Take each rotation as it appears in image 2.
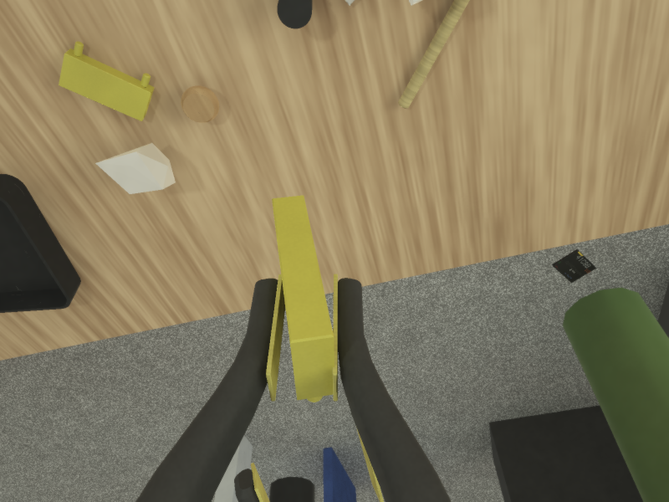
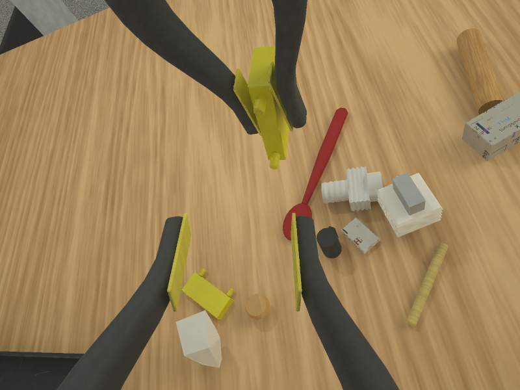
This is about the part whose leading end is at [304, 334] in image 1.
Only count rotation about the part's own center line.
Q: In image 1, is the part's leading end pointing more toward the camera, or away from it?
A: Away

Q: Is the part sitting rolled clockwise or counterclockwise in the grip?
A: Clockwise

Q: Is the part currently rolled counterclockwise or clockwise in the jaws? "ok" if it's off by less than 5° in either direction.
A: Clockwise
